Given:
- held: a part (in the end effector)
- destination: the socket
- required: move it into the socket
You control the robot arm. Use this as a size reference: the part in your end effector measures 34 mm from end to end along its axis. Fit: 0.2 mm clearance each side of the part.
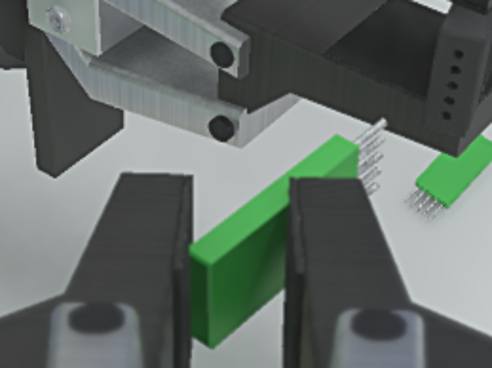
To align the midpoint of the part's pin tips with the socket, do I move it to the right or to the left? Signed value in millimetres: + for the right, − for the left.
4.9
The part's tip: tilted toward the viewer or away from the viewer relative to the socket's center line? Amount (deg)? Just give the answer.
toward, 5.4°
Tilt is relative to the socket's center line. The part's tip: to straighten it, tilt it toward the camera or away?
Away, by 5.4°.
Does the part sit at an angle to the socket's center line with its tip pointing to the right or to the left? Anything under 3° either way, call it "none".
right
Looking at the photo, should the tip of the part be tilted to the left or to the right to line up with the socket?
To the left.
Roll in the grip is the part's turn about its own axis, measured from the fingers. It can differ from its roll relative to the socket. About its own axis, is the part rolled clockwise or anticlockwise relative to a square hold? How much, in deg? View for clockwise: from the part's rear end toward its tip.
anticlockwise, 0.7°
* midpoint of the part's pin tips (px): [380, 154]
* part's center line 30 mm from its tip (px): [220, 284]
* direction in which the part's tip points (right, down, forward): [0.65, -0.52, 0.56]
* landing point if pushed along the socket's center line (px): [416, 76]
